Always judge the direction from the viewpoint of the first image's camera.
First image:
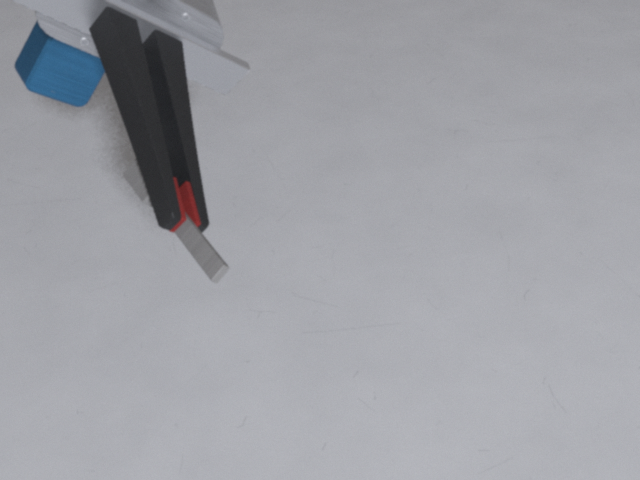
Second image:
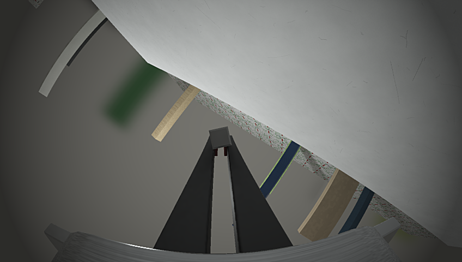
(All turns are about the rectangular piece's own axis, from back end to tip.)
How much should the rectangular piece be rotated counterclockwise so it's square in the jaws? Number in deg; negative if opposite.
12
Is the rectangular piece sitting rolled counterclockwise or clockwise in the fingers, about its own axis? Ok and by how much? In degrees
12 deg clockwise
